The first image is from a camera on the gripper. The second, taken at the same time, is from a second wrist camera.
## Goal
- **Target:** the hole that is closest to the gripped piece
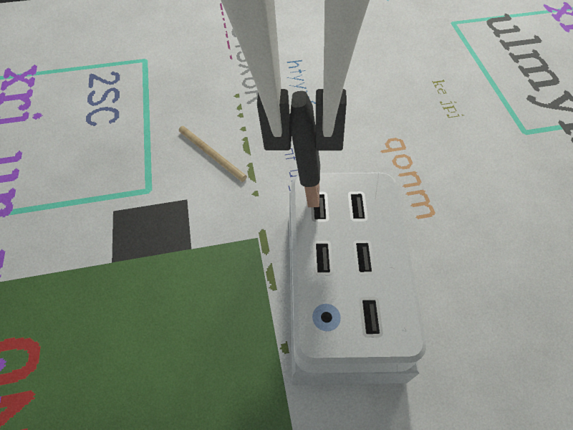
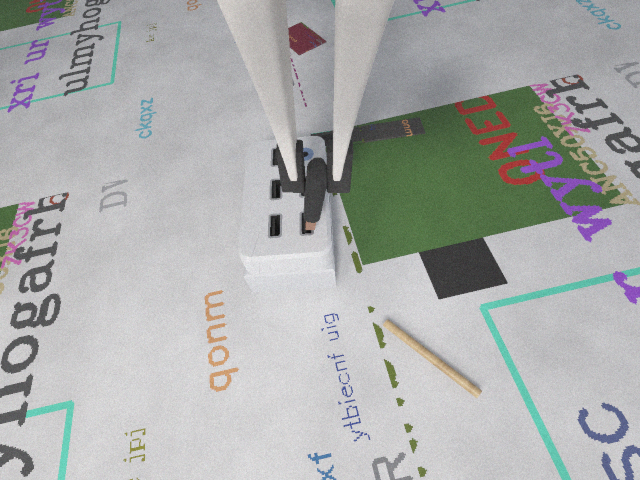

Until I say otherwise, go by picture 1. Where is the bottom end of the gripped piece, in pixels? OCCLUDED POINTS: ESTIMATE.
(313, 196)
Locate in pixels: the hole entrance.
(319, 206)
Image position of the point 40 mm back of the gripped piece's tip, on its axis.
(300, 111)
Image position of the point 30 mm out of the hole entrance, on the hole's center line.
(325, 159)
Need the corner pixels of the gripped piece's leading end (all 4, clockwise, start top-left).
(308, 186), (319, 186), (319, 207), (307, 208)
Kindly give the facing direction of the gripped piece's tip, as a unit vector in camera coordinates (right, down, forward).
[0.15, 0.68, 0.72]
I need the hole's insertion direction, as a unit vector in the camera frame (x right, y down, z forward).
[-0.01, 0.53, 0.85]
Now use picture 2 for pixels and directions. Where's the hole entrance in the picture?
(306, 223)
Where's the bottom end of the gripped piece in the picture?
(310, 218)
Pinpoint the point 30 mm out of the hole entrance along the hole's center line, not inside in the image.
(298, 183)
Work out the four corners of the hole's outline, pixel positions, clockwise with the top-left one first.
(301, 213), (311, 212), (311, 233), (301, 234)
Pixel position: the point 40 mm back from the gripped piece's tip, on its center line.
(316, 175)
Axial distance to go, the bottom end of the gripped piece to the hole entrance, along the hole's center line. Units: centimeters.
0.53 cm
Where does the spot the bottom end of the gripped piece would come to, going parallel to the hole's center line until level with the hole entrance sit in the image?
(311, 224)
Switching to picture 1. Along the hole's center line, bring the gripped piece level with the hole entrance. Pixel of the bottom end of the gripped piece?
(313, 204)
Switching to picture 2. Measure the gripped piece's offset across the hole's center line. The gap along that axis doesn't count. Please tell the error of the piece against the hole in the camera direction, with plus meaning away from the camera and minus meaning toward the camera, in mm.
-1.5 mm
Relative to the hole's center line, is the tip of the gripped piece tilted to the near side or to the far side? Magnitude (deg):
Far side, 13°
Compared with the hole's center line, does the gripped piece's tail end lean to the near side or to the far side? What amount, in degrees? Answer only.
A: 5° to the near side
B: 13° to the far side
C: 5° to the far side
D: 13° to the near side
D
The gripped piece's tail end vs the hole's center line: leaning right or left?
Right
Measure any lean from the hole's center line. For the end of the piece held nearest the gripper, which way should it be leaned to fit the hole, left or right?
left
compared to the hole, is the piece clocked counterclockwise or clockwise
clockwise
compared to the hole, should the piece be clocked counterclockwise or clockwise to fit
counterclockwise
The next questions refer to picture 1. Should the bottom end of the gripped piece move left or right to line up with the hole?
Right
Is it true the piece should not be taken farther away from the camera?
Yes
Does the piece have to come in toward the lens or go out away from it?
in
